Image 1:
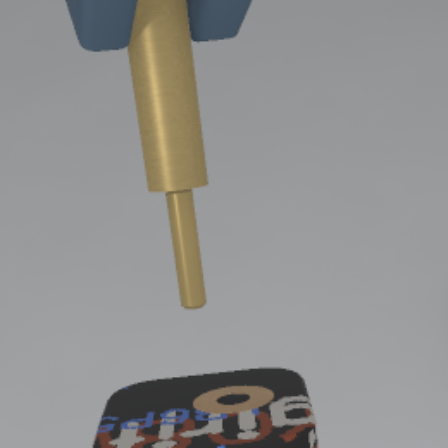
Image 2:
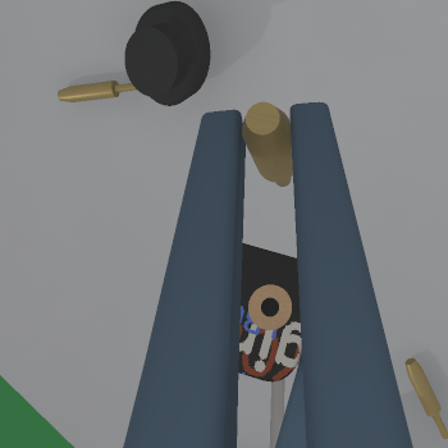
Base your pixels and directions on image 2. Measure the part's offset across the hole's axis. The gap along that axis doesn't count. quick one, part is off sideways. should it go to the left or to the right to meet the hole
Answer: to the left
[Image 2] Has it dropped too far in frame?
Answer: No
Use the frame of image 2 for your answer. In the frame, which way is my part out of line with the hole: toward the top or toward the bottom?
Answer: top
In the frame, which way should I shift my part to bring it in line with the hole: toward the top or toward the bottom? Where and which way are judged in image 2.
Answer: bottom
